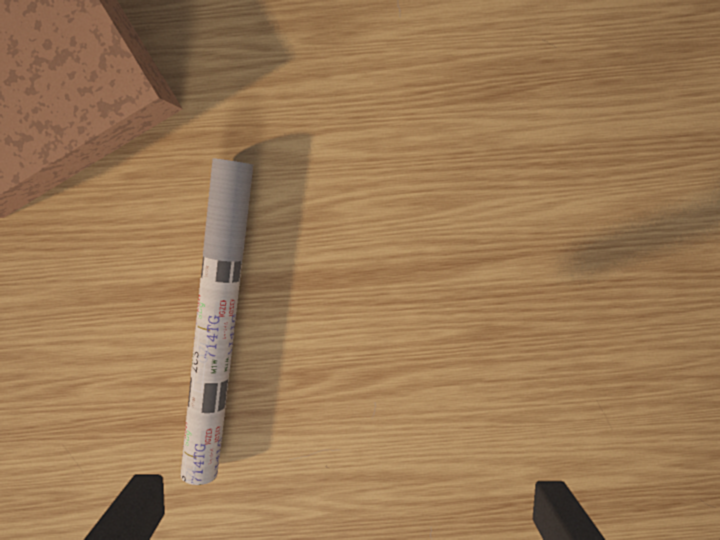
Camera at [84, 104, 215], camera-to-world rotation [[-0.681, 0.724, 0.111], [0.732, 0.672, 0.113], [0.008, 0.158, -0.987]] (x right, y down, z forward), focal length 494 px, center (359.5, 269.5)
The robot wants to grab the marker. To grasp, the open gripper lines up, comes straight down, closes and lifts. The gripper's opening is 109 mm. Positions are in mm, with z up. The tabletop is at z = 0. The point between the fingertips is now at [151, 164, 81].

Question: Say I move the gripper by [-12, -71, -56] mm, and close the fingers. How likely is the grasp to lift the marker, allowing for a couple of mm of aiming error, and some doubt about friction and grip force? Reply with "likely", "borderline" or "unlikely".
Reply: unlikely
